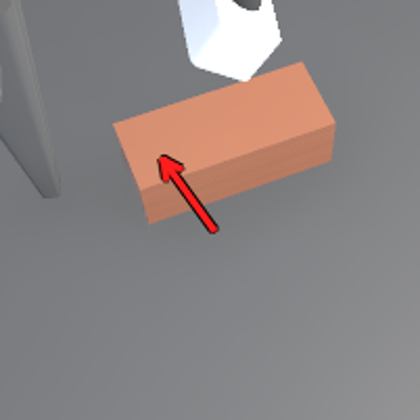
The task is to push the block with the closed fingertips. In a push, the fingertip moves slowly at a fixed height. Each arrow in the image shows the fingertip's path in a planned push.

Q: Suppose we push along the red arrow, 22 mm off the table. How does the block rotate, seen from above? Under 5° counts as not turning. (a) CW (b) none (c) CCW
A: a
